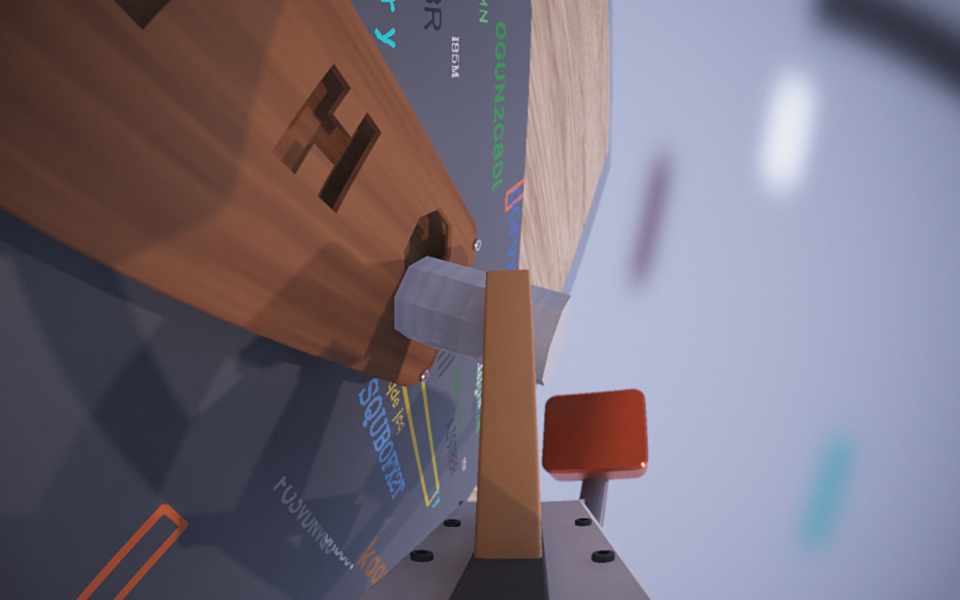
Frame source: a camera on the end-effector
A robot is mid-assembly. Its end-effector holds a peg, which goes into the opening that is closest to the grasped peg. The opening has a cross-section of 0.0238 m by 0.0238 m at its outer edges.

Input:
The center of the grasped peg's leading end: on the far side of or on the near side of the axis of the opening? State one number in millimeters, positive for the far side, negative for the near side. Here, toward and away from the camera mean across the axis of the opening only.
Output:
-1.0
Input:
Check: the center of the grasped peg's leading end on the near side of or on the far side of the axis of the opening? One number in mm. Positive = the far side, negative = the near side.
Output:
-1.0
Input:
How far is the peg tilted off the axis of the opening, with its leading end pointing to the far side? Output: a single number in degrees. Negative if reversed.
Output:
-1
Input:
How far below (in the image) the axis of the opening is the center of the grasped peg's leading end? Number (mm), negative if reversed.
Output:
+12.8
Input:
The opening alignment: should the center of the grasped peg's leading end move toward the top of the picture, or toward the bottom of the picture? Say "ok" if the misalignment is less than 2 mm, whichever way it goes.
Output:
Up
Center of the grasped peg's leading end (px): (417, 297)
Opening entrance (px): (429, 254)
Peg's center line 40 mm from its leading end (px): (553, 340)
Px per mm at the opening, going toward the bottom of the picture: 3.5
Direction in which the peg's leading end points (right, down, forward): [-0.90, -0.27, 0.33]
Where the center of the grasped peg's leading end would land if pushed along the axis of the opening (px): (416, 297)
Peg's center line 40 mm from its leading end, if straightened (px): (553, 338)
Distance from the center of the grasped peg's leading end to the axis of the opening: 12.8 mm
